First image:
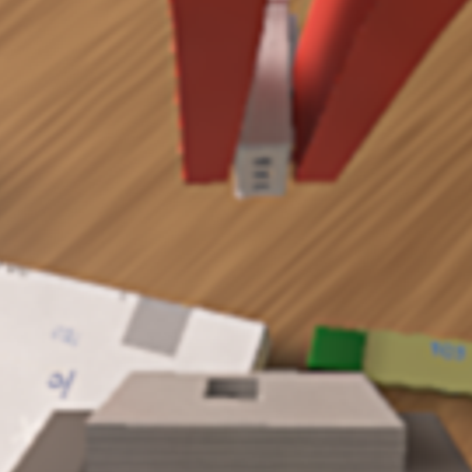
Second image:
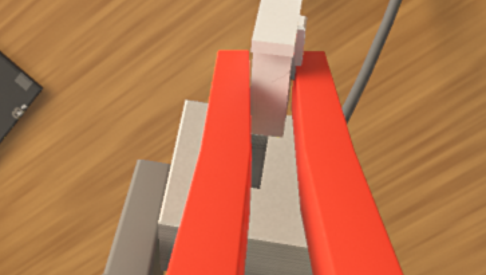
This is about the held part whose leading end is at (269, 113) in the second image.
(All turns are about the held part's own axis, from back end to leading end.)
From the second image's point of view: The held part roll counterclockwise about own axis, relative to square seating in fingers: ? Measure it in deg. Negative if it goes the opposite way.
-8
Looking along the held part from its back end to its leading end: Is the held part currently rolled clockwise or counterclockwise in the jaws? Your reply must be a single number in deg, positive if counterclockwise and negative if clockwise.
-8
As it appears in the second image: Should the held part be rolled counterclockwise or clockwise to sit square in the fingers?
Counterclockwise
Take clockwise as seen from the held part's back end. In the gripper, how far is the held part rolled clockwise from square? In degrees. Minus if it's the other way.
8
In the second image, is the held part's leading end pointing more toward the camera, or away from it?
Away
